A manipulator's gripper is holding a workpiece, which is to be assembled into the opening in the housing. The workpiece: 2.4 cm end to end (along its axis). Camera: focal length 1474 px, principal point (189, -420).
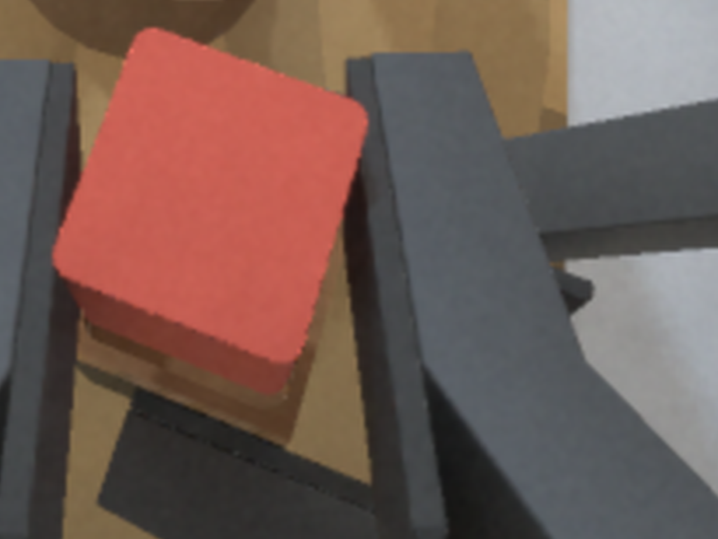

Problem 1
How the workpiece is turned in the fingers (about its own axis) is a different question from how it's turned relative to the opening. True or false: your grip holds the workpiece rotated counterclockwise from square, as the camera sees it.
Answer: False
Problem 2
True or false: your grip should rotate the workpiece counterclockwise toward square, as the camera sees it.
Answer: True
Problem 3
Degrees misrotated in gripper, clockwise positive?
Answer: +21°
